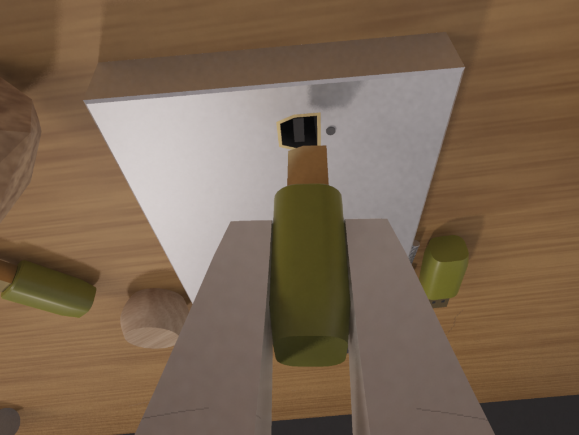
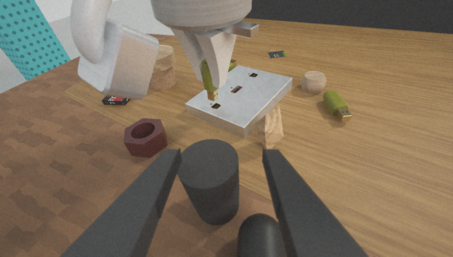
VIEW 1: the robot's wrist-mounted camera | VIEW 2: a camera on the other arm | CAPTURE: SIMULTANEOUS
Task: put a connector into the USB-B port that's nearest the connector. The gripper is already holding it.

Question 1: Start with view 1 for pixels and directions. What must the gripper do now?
Swing the connector's back end 4° to the right, pivoting on its tip. Move the connector 1 mm to the left and 1 mm away from the viewer. Then guide it straight in.
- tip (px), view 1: [307, 160]
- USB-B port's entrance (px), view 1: [299, 132]
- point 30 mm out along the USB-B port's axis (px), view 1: [311, 252]
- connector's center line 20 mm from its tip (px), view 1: [308, 244]
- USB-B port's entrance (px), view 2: [216, 106]
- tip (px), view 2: [213, 98]
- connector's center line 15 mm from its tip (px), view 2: [212, 84]
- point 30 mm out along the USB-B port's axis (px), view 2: [211, 78]
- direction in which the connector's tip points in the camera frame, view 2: [0.05, 0.72, 0.69]
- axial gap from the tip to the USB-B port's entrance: 9 mm
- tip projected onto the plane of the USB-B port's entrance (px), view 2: [214, 106]
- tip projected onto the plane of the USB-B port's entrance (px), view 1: [303, 129]
